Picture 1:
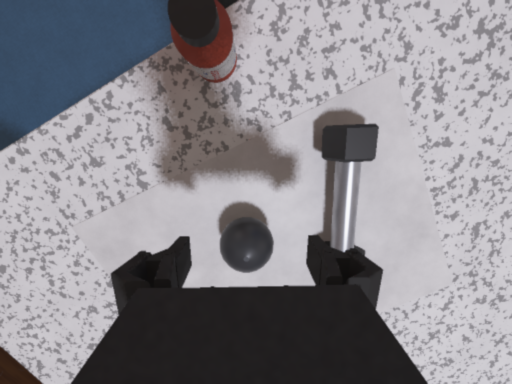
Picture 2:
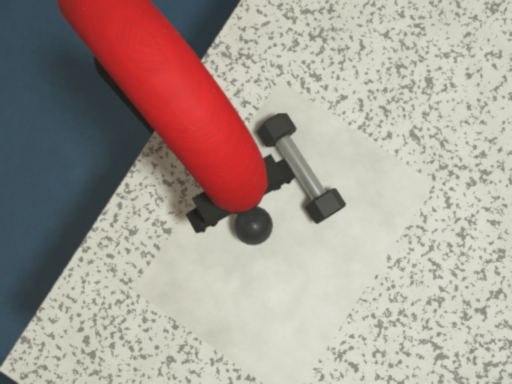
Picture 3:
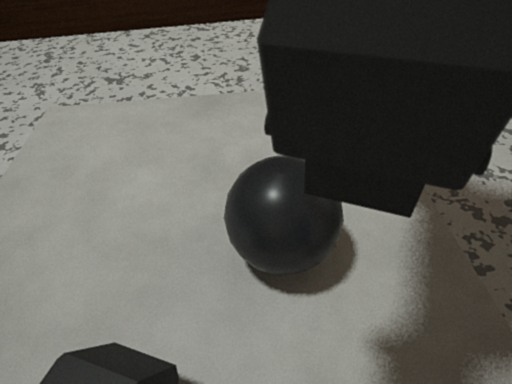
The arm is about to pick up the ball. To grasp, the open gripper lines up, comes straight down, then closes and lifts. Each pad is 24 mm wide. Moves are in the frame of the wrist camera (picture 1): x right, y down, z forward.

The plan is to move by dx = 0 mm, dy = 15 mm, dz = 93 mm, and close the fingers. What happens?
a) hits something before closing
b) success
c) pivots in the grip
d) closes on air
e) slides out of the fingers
b

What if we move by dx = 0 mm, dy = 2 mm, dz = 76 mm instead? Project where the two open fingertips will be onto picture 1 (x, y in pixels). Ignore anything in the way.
(212, 234) and (290, 233)

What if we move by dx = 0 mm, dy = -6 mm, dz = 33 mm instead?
(202, 233) and (298, 232)

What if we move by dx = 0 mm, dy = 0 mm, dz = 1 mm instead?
(191, 250) and (306, 249)

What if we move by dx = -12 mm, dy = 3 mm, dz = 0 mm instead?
(174, 256) and (290, 254)

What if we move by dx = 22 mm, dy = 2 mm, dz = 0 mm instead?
(221, 254) and (337, 253)

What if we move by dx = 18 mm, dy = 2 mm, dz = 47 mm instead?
(225, 239) and (314, 238)

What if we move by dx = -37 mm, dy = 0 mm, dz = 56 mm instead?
(169, 235) and (255, 234)

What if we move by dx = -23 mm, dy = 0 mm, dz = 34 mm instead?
(175, 240) and (271, 239)
